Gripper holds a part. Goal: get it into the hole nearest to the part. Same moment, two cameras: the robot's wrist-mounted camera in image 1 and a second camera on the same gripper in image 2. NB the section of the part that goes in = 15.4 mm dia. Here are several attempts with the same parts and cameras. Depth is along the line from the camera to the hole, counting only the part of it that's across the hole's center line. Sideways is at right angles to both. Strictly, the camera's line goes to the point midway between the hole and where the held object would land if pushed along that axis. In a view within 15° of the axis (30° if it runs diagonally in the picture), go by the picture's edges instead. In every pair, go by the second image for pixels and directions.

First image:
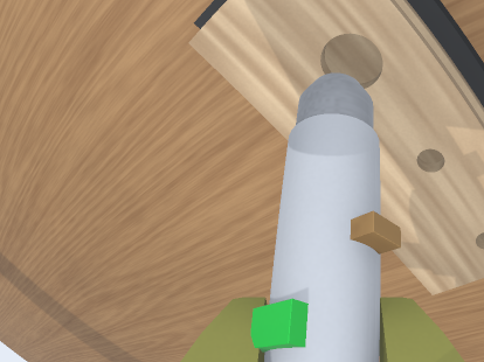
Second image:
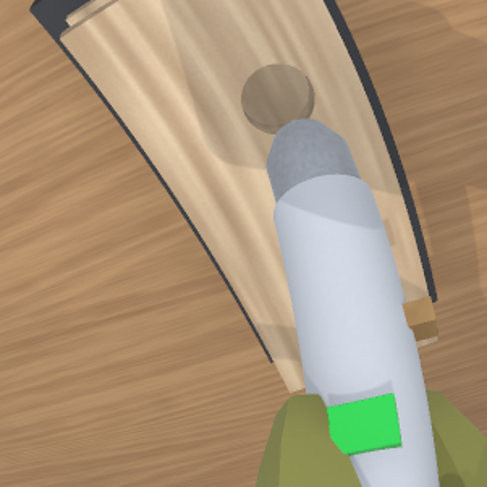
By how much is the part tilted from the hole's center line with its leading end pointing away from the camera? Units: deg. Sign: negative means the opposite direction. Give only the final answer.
-21
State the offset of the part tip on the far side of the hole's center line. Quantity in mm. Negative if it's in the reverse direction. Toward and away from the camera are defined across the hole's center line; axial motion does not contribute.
-0.1

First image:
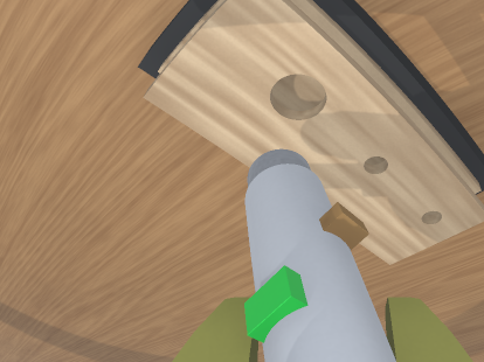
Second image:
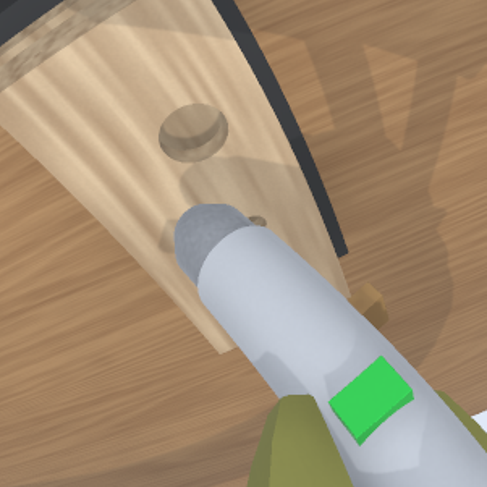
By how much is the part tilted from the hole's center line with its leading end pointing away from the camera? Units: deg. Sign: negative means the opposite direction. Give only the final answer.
7
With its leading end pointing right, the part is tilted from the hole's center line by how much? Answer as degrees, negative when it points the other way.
-19
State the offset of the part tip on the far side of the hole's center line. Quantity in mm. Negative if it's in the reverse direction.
2.1

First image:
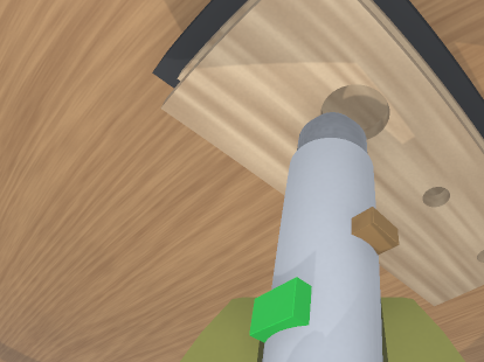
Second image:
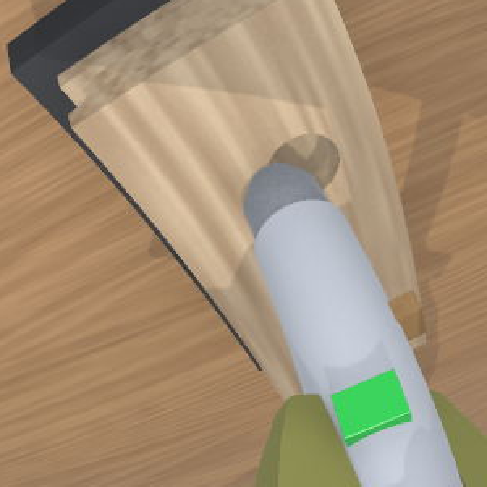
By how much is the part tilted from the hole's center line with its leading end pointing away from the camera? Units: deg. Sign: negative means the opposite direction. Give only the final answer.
2
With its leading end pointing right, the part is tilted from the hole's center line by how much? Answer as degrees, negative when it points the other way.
2

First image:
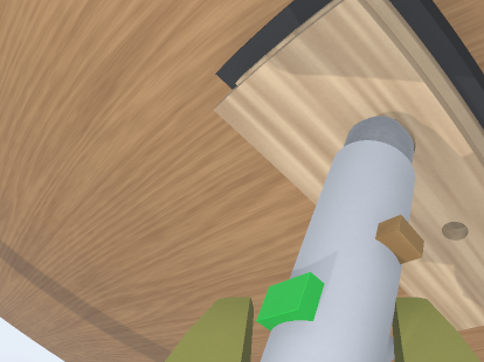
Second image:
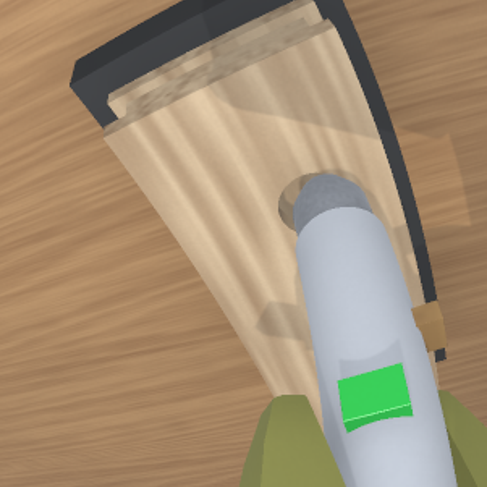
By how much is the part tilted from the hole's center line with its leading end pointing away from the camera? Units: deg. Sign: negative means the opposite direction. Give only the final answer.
0
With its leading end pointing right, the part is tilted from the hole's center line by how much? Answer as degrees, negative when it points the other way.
0
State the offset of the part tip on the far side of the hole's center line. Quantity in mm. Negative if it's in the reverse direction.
-3.8

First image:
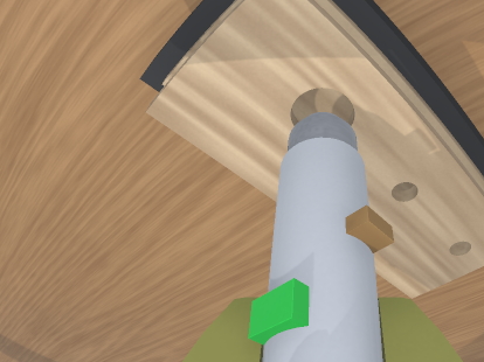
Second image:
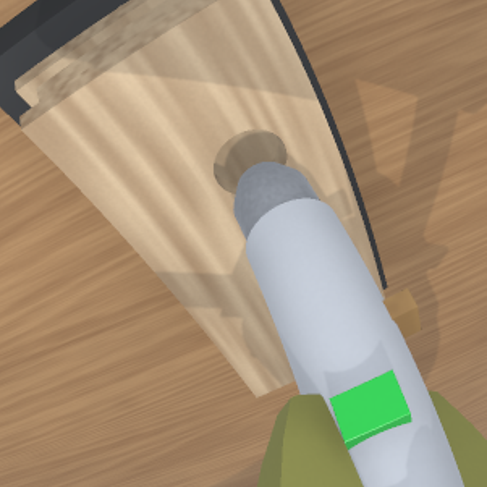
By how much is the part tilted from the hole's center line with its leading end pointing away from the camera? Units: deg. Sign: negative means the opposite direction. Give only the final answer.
0
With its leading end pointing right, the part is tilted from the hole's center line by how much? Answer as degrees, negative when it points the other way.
0
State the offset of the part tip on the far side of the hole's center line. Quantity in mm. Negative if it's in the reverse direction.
0.0

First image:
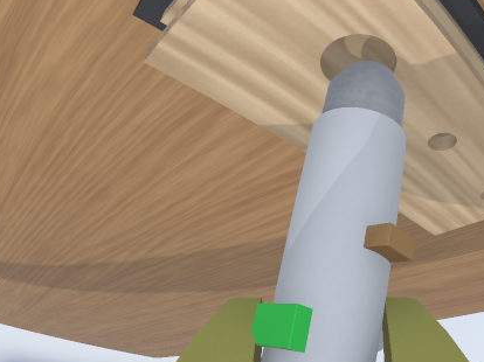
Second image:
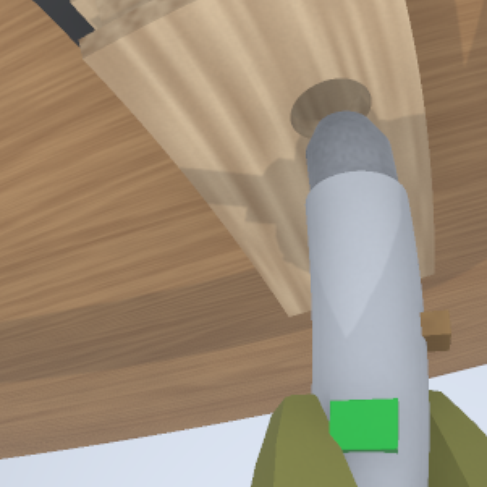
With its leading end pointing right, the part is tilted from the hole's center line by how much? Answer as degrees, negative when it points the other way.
11
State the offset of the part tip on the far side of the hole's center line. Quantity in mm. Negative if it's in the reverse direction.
2.2
